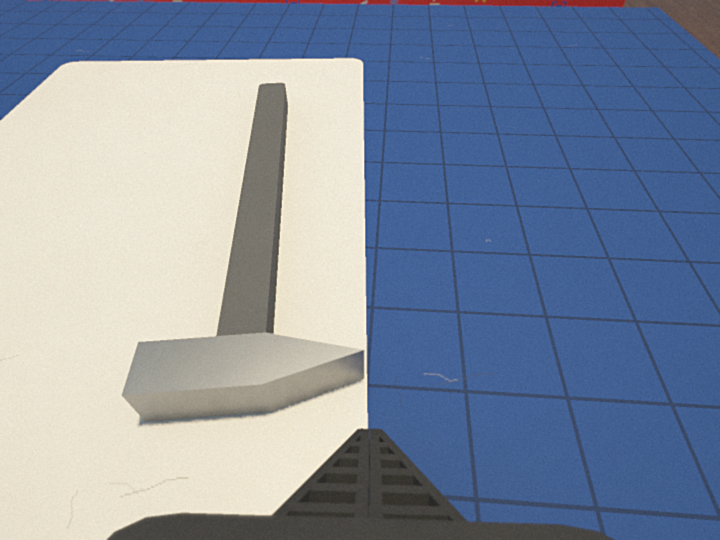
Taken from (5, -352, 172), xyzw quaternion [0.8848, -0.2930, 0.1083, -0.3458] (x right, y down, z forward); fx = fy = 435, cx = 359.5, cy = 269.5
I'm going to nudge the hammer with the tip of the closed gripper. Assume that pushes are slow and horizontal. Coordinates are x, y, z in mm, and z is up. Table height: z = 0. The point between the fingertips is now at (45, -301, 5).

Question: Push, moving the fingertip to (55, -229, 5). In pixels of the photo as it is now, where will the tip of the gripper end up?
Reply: (295, 308)

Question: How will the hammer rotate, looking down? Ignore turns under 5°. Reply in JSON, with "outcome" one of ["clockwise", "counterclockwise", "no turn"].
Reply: {"outcome": "counterclockwise"}
